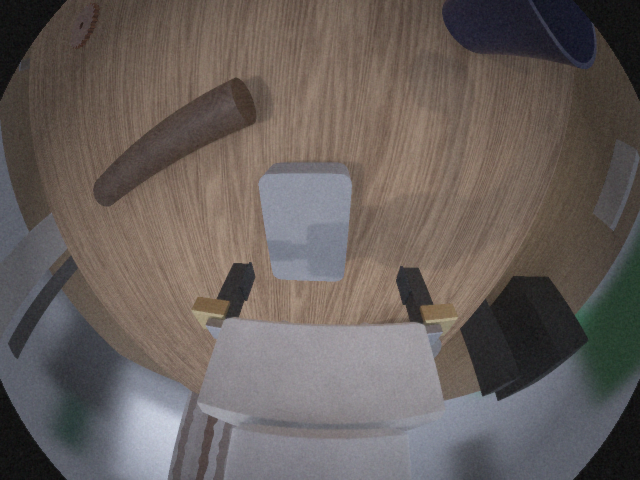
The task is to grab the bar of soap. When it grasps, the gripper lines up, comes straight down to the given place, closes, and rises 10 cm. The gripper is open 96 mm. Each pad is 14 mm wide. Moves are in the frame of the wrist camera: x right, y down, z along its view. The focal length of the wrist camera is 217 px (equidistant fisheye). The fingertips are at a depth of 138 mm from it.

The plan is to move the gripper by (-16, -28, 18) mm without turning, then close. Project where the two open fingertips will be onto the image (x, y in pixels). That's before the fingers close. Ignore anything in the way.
(241, 229) and (369, 231)

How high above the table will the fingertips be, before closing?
16 mm

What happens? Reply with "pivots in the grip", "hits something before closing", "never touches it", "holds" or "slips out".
holds

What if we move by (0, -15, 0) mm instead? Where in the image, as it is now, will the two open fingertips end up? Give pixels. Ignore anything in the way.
(253, 247) and (398, 251)

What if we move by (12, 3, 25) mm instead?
(277, 269) and (400, 271)
